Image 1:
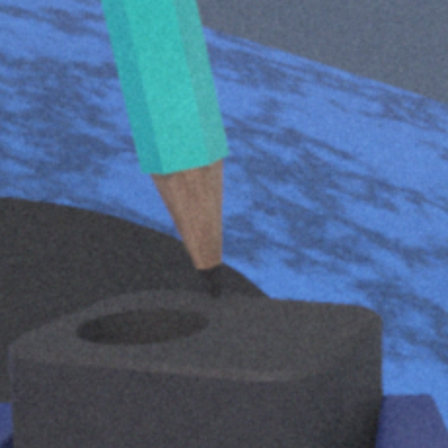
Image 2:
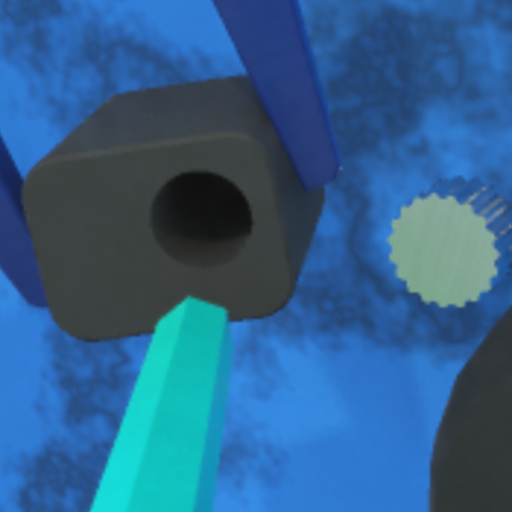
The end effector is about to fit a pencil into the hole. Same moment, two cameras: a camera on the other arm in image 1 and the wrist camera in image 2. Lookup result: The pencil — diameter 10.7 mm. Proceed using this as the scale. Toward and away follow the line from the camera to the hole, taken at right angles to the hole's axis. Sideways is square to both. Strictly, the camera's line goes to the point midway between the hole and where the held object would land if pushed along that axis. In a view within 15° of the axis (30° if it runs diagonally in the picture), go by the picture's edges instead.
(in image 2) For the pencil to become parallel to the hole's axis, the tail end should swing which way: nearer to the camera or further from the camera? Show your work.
Leading end at (202, 308)
50 mm back along its center line: (181, 397)
If it were straight, that would be at (129, 452)
The difference has a component of 69.7 px nearer to the camera
At about 7.86 px/mm, that's 69.7 / 7.86 = 8.9 mm
Its tail end leans asin(8.9 / 50) = 10° that way, so its leading end points further from the camera
Answer: further

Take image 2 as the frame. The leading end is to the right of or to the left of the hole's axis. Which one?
right

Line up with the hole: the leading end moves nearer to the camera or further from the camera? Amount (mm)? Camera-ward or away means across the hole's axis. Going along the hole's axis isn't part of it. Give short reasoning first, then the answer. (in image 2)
Image 2: leading end at (202, 308), hole at (201, 220)
Image 1: leading end at (216, 297), hole at (142, 325)
Let g be the gap along the axis, d the offset away from image 2's camera, and s the offset to the right in image 2
s ≈ 6.3 mm
In image 2 it looks 11.1 mm out along the axis: 0.33 g + 0.94 d - 0.04 s = 11.1
In image 1 it looks 2.9 mm out along the axis: 0.96 g + 0.09 d + 0.25 s = 2.9
Solving: g = 0.3 mm, d = 12.0 mm
Answer: nearer, 12.0 mm

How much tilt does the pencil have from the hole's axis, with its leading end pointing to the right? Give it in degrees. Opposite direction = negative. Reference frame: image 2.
-2
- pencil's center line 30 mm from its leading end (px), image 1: (163, 63)
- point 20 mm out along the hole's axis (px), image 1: (135, 153)
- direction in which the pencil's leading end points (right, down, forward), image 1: [0.17, 0.96, 0.22]
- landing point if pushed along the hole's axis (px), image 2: (203, 307)
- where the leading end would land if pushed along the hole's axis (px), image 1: (216, 299)
